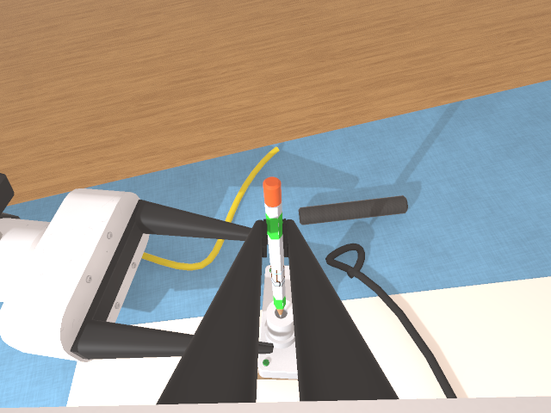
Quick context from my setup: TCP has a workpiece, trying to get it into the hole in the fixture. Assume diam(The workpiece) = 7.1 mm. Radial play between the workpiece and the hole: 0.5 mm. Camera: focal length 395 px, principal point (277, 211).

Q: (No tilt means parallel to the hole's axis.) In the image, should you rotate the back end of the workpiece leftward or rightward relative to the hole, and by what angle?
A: Rightward, 2°
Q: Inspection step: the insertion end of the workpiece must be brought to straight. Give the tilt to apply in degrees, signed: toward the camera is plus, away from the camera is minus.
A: -2°
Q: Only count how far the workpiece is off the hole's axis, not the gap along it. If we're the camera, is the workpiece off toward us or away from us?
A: toward us
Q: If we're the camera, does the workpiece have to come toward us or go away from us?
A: away from us
